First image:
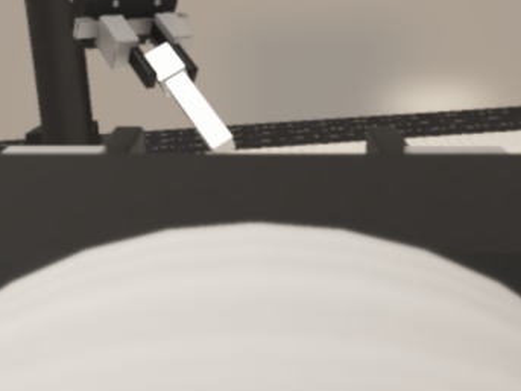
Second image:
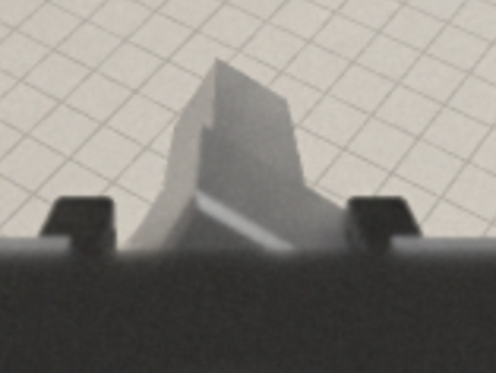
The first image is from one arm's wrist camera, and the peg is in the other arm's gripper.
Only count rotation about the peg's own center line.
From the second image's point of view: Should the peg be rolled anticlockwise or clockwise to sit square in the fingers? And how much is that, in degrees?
anticlockwise, 31 deg
